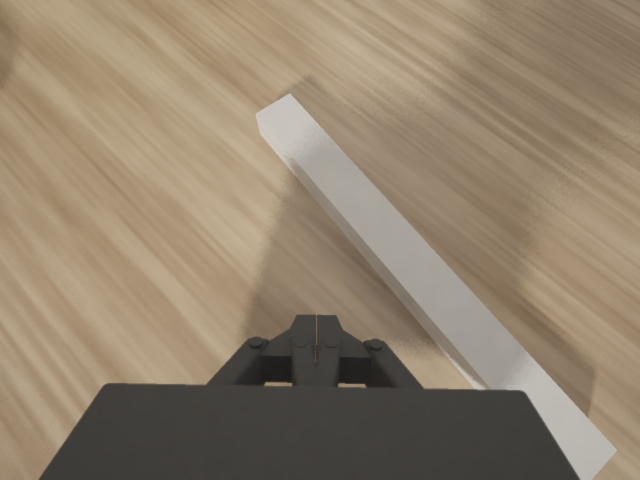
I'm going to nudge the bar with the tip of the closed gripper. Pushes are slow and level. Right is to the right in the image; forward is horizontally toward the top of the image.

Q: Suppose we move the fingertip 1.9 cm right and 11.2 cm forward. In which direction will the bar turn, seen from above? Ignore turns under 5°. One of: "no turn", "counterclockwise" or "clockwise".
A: clockwise
